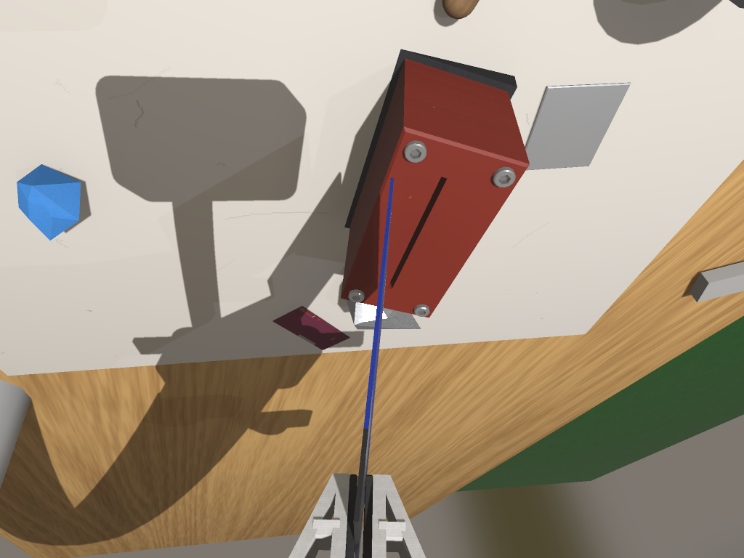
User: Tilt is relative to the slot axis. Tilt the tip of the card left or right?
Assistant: Left
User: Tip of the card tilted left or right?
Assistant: Right
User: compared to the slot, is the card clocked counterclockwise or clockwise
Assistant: counterclockwise
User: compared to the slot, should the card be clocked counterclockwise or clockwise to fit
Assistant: clockwise
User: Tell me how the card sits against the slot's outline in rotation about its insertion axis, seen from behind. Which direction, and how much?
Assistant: Counterclockwise, 14 degrees
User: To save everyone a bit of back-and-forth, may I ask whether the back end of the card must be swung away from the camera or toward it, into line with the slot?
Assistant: Toward
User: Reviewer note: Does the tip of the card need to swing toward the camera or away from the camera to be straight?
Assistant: The tip needs to swing 3° away from the camera.
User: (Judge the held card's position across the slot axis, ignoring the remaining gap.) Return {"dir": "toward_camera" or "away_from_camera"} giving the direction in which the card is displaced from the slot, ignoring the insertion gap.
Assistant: {"dir": "toward_camera"}
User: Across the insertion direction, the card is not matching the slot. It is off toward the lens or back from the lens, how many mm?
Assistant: Toward the lens, 6 mm.
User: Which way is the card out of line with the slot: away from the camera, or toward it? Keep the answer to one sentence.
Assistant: It is out of line toward the camera.
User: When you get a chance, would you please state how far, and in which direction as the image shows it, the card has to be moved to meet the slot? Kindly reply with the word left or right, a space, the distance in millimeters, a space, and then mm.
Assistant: right 9 mm
